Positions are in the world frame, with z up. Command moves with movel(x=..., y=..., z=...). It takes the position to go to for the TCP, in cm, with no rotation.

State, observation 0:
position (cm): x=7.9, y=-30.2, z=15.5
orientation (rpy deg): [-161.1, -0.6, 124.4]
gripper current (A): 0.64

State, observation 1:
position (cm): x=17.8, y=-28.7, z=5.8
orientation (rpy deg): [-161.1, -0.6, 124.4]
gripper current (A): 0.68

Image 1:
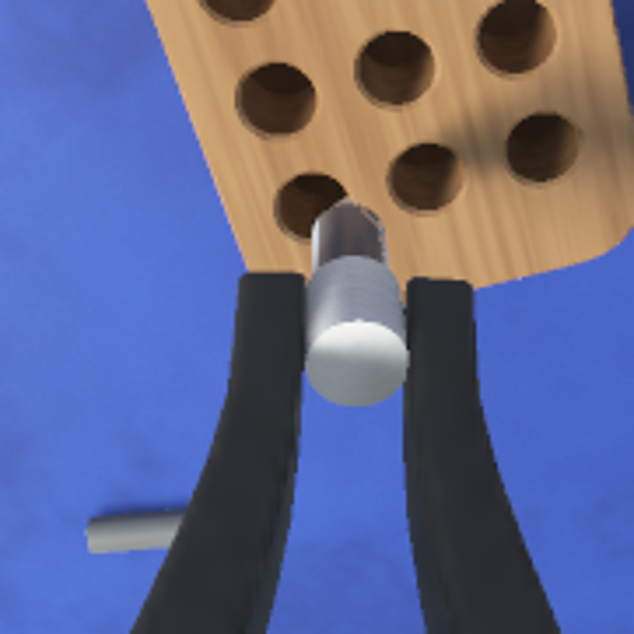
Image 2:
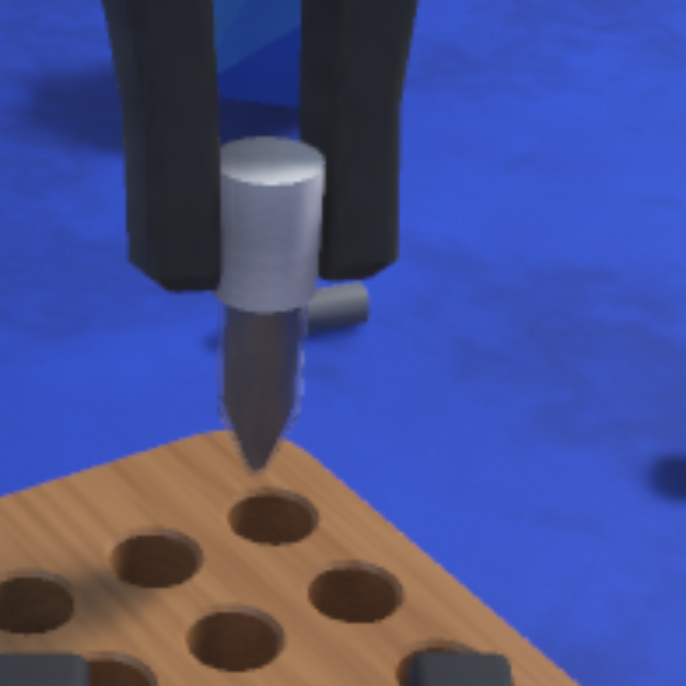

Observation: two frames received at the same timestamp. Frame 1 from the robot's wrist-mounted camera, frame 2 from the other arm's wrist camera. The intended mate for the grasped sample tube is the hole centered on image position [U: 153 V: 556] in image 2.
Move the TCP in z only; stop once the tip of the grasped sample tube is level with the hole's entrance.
movel(x=17.8, y=-28.7, z=4.6)
